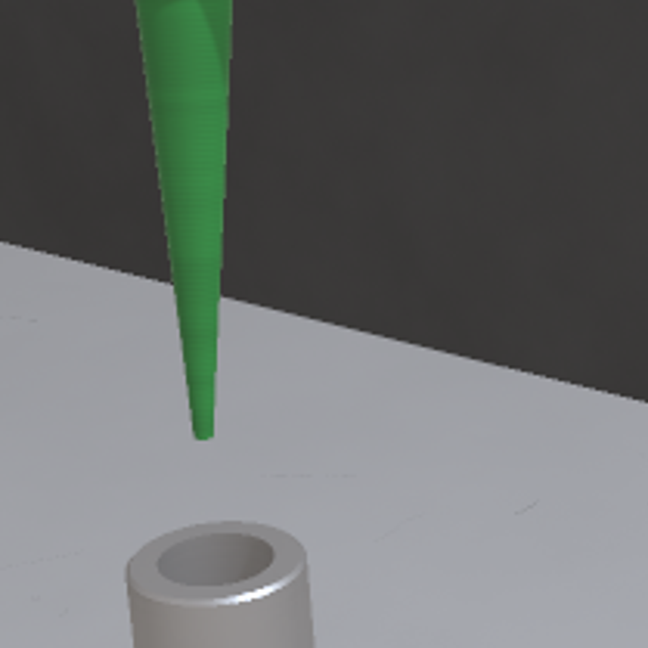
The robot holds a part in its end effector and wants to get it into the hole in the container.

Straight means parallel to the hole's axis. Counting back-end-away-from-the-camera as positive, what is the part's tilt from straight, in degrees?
9 degrees

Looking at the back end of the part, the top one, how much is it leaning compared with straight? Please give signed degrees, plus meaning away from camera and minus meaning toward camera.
+9°

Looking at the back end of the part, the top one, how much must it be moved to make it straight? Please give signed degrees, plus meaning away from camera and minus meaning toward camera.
-9°

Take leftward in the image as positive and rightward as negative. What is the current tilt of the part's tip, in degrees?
3°
